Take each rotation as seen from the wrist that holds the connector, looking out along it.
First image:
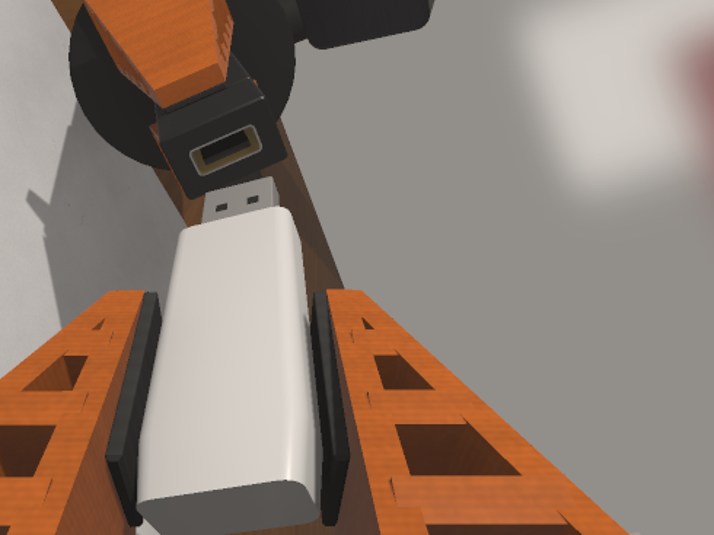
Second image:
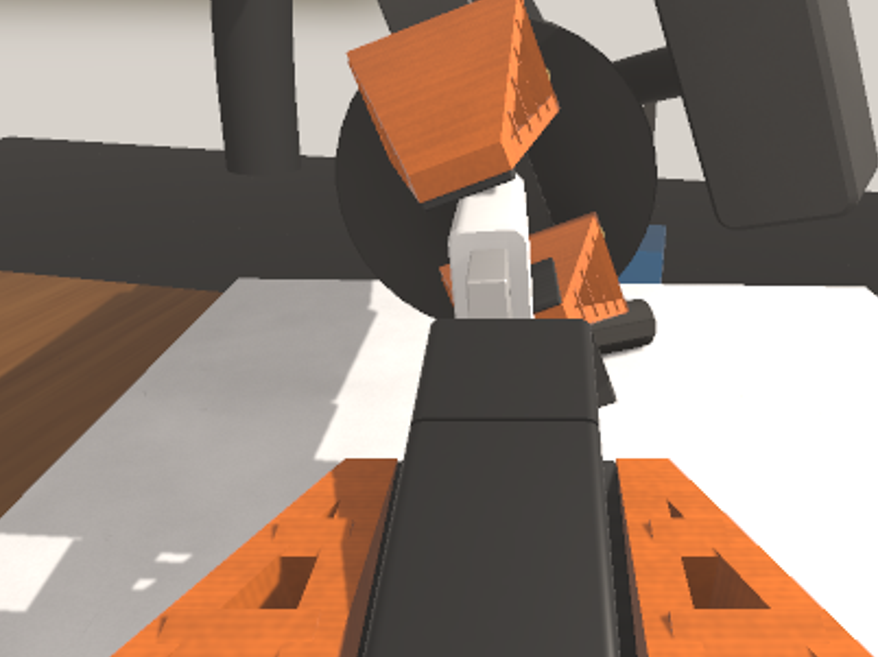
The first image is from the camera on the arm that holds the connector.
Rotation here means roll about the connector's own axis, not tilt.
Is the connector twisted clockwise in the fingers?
No
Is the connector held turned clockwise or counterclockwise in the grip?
Counterclockwise
